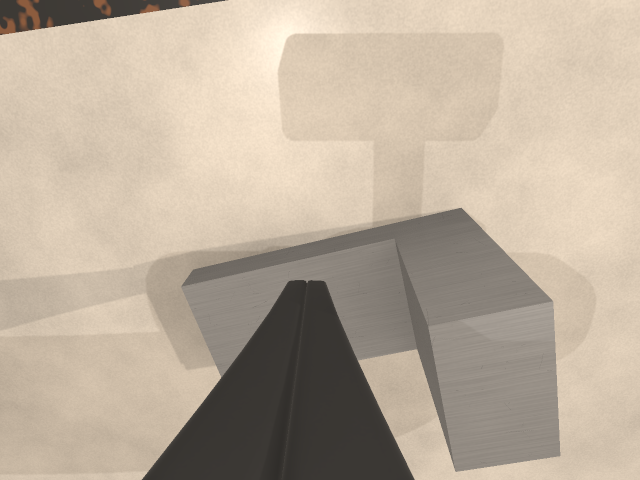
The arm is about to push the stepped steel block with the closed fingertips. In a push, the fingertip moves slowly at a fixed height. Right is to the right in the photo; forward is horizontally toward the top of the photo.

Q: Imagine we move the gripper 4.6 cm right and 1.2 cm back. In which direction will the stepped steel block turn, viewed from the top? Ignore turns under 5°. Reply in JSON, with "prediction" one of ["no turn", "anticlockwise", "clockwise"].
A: {"prediction": "clockwise"}
